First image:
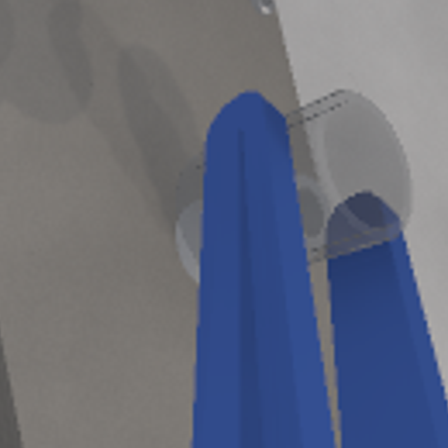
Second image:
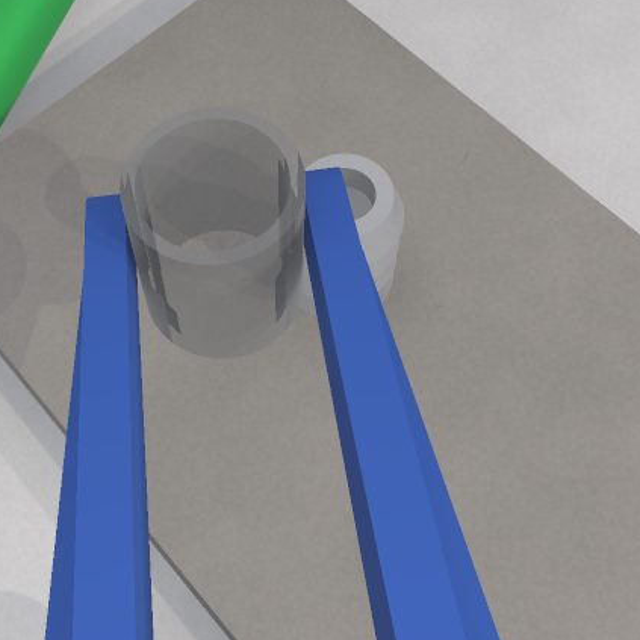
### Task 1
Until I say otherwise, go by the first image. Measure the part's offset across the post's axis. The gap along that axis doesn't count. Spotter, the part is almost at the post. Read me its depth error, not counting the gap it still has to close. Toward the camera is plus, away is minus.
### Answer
+22.2 mm
